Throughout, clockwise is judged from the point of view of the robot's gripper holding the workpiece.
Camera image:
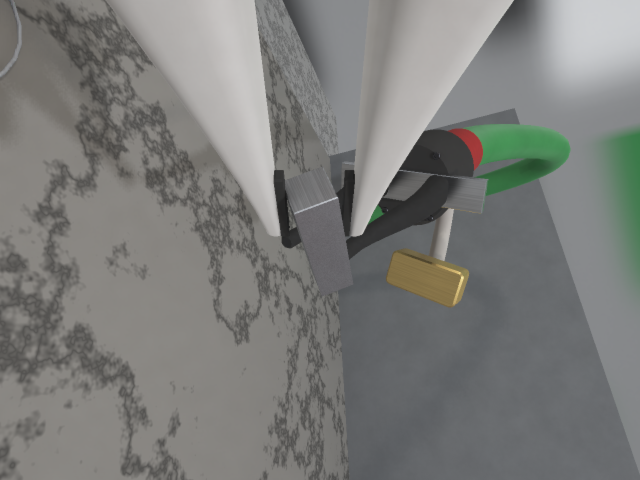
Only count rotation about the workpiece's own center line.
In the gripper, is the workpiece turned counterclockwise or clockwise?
counterclockwise
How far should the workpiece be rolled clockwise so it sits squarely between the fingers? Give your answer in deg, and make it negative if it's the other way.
19
